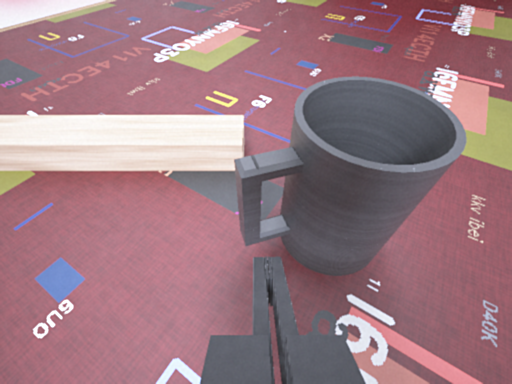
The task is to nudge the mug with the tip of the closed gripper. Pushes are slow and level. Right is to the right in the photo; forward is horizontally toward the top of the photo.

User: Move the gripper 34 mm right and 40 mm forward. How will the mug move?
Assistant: It slides along with almost no turn.

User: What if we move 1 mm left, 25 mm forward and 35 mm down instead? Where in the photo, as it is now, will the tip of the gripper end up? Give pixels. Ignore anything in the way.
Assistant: (262, 254)
